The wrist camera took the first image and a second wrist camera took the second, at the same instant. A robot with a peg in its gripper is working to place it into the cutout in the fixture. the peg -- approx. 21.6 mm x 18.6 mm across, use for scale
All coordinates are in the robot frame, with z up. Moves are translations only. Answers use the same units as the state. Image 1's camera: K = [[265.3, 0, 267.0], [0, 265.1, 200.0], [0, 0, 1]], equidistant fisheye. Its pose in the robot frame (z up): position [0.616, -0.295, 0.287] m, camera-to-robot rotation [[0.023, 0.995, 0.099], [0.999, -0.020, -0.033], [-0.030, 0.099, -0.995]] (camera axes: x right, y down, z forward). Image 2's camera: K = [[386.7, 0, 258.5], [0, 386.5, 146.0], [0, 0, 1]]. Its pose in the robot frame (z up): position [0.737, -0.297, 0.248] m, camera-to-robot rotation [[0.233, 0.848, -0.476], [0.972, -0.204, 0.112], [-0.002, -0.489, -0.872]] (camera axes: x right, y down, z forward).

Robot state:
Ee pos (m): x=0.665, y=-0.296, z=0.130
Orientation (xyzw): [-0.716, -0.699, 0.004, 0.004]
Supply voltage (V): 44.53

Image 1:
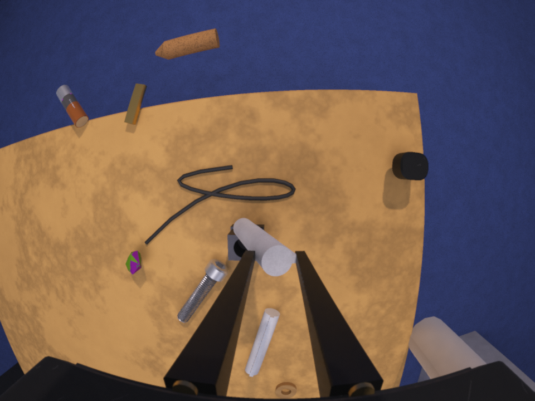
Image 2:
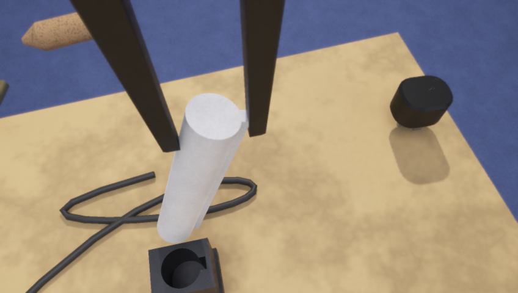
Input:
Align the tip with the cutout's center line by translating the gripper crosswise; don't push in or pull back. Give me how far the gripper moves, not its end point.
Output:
x=0.021, y=-0.001, z=0.000
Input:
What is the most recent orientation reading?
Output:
[-0.716, -0.699, 0.004, 0.004]
